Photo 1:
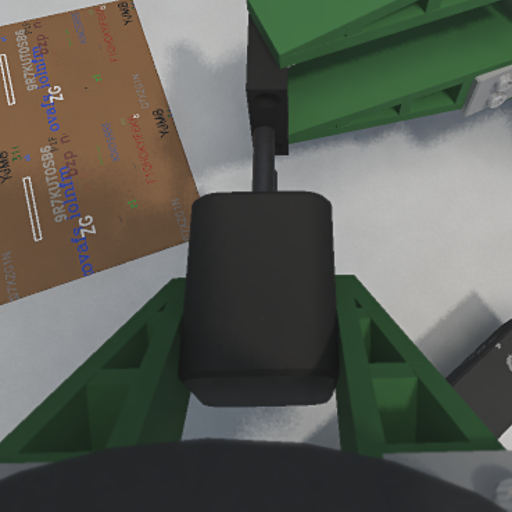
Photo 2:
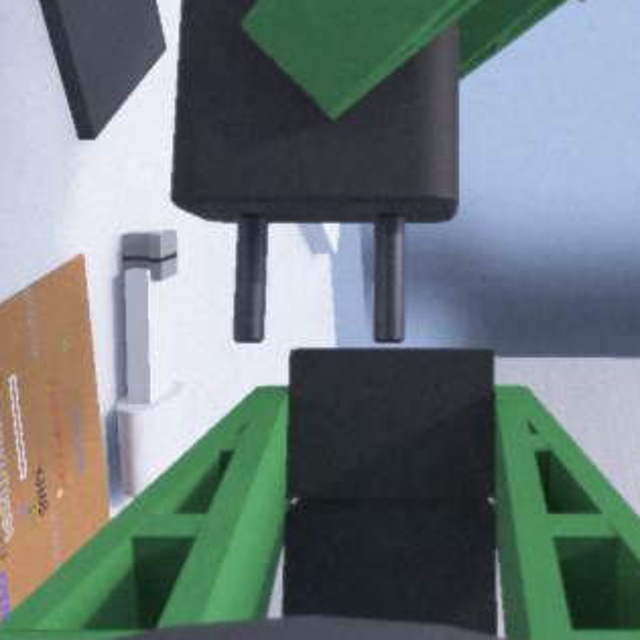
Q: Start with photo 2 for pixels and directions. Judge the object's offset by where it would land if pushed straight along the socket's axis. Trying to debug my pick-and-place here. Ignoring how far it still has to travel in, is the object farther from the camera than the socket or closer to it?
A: Farther
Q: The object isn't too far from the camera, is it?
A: Yes, it is.
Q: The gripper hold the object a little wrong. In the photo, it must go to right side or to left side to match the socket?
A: Right side
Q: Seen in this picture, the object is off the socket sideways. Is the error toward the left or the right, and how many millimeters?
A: Toward the left, 10.0 mm
